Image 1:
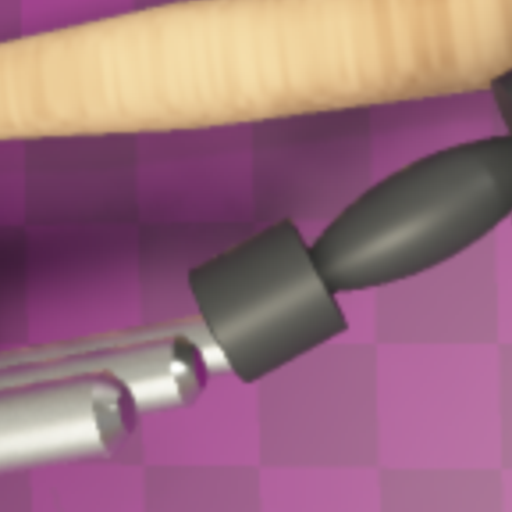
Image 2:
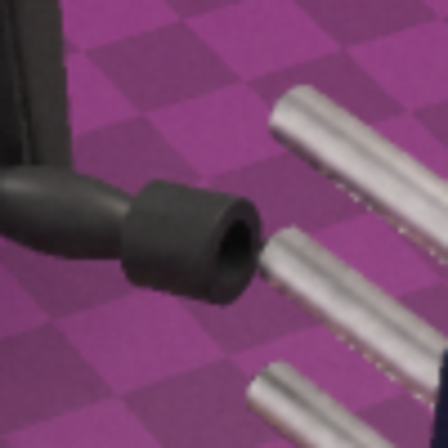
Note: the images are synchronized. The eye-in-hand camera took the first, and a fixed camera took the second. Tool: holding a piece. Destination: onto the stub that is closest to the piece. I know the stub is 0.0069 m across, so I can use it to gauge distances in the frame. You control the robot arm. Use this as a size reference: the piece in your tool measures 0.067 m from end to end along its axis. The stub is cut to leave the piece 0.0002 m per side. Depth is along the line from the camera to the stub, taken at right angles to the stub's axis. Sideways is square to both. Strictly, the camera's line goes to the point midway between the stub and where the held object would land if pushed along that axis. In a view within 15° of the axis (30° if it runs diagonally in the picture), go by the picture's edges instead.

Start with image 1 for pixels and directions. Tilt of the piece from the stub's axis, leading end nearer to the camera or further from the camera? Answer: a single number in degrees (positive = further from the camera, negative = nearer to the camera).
-10.6

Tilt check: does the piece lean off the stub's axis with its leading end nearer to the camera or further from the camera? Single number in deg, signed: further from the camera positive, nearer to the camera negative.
-10.6

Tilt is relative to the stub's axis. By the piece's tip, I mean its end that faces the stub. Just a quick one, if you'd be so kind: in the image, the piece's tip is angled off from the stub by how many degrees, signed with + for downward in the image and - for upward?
+18.6°

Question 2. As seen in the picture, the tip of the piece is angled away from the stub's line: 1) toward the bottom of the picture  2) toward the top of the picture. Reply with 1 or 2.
1

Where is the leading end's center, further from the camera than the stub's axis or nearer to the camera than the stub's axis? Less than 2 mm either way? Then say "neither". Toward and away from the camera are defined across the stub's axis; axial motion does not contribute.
neither
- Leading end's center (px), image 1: [217, 328]
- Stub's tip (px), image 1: [200, 367]
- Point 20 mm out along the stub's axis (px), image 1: [402, 331]
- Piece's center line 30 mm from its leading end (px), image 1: [491, 176]
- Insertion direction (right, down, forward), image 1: [-0.97, 0.20, 0.15]
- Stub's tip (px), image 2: [271, 247]
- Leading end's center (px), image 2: [234, 252]
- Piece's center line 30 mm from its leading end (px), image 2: [8, 201]
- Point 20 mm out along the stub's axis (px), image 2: [152, 158]
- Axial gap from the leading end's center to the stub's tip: 2.3 mm
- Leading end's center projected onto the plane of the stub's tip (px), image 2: [248, 262]
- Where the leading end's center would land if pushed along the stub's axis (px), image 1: [195, 332]
